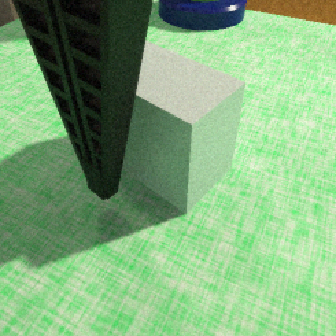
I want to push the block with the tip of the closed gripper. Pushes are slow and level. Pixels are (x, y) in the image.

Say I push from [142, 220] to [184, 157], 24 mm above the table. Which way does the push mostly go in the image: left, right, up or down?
up

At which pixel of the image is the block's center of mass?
[163, 121]

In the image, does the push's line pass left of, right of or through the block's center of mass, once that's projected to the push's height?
Right of it

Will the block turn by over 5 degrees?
Yes
